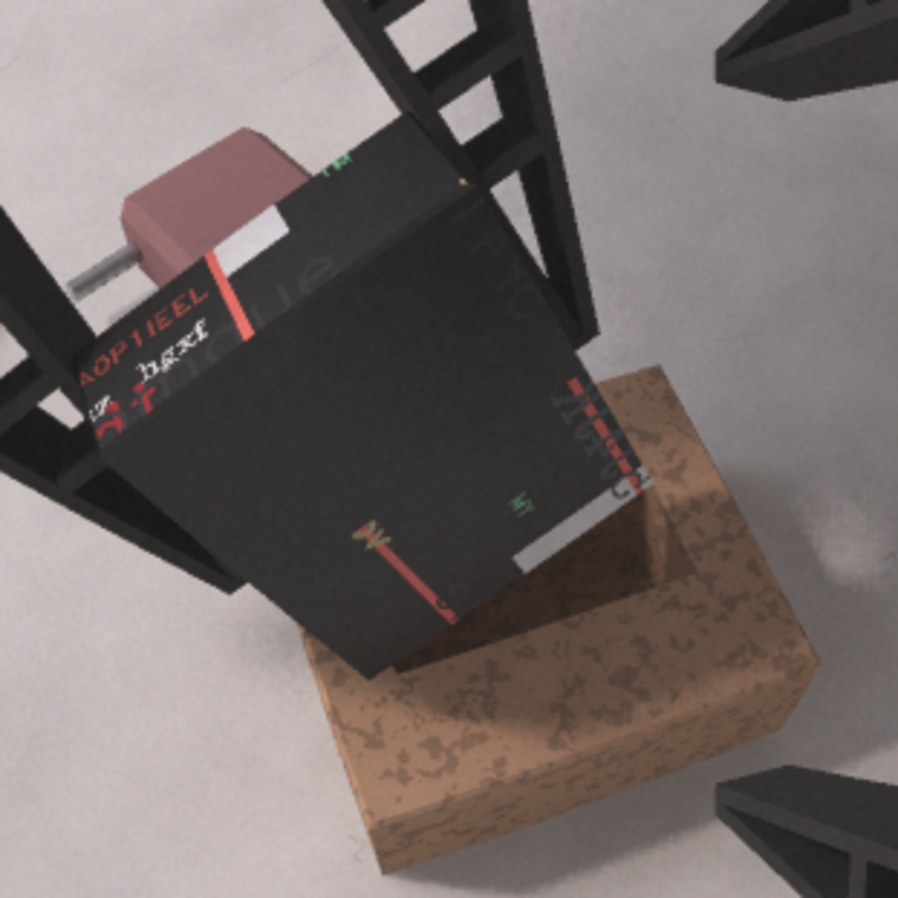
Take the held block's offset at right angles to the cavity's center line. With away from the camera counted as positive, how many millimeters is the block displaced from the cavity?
-4.1 mm

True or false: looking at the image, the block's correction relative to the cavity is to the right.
True

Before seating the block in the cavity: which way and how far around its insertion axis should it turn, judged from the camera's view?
clockwise 7°

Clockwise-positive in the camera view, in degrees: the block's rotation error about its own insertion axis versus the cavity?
-7°

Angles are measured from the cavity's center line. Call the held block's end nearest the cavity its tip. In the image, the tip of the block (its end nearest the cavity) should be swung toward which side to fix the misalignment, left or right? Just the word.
left

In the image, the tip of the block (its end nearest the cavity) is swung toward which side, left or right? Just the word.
right
